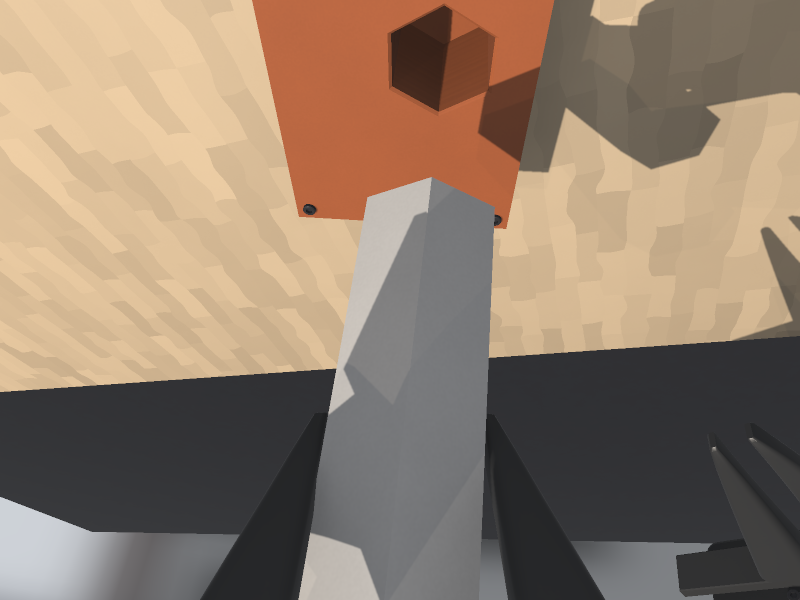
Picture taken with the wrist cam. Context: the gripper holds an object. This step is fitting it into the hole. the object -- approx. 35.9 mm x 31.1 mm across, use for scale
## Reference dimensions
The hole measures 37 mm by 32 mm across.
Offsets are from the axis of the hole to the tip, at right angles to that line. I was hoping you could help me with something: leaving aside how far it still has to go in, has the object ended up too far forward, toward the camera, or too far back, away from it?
back
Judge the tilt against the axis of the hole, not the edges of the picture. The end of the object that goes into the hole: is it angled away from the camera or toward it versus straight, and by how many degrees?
Toward the camera, 6°
